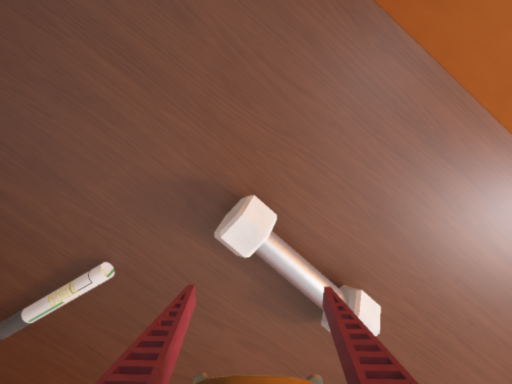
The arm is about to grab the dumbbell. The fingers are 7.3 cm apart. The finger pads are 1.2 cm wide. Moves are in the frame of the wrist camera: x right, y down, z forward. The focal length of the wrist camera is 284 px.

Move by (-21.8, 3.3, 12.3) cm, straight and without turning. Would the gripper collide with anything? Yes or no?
Yes

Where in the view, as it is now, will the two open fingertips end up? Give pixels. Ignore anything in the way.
(4, 283) and (76, 284)

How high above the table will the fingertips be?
0.0 cm

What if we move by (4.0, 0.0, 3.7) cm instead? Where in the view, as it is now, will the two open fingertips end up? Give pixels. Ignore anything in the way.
(262, 275) and (367, 276)

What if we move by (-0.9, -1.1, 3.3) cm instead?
(192, 261) and (298, 263)
